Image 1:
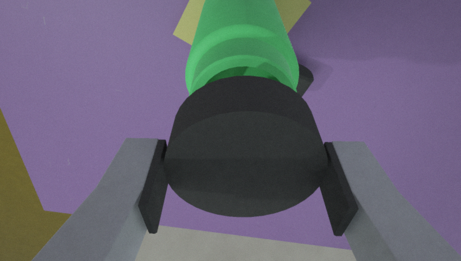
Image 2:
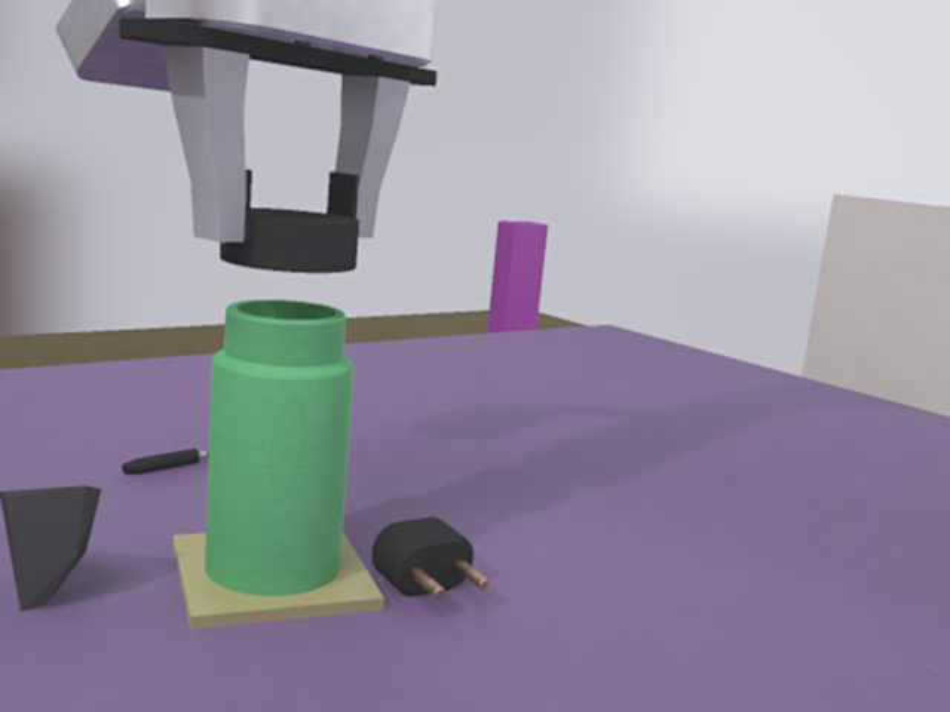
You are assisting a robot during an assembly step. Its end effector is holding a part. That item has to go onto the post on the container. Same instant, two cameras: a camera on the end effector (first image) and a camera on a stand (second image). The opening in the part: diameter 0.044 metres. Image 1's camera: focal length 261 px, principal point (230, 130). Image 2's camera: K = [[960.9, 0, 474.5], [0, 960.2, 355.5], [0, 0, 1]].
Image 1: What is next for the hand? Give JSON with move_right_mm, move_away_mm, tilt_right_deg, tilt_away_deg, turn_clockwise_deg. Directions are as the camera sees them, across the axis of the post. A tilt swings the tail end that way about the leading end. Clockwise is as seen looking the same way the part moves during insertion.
{"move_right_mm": 0.3, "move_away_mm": 0.0, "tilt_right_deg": 0, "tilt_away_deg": 0, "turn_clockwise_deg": 0}
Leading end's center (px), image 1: (243, 136)
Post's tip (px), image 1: (242, 106)
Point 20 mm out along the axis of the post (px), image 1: (244, 142)
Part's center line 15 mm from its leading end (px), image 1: (244, 170)
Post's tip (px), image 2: (287, 310)
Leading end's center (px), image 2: (288, 262)
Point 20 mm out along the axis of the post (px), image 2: (289, 254)
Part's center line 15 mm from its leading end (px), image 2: (291, 220)
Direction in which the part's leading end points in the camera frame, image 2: [-0.10, 0.97, 0.21]
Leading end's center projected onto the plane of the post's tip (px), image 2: (286, 310)
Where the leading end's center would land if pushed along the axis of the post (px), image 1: (242, 106)
